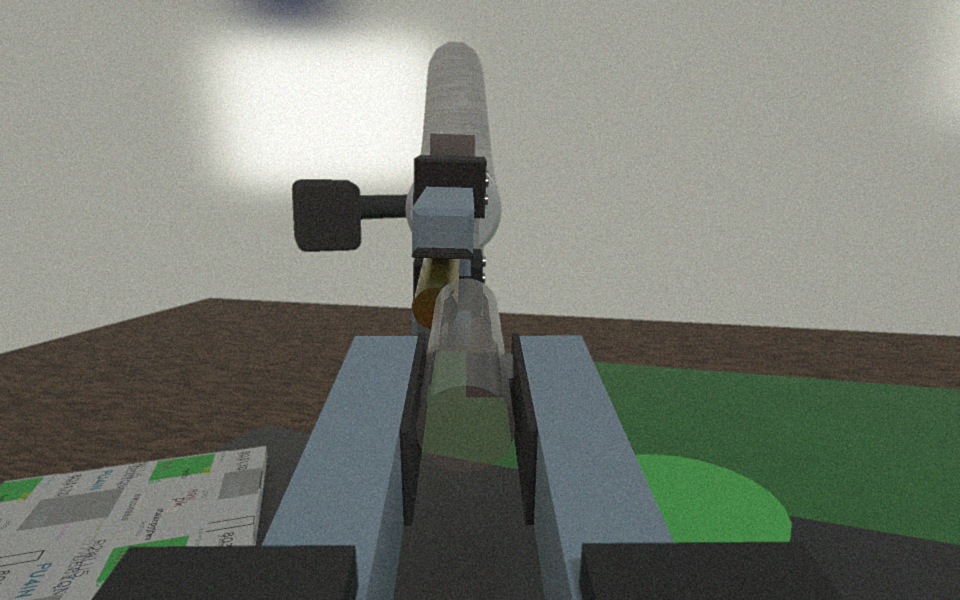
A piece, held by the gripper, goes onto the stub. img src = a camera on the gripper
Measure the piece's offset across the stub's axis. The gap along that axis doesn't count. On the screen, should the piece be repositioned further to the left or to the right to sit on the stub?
It should be repositioned further to the left.
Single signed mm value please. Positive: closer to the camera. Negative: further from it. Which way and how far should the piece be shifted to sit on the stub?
-2
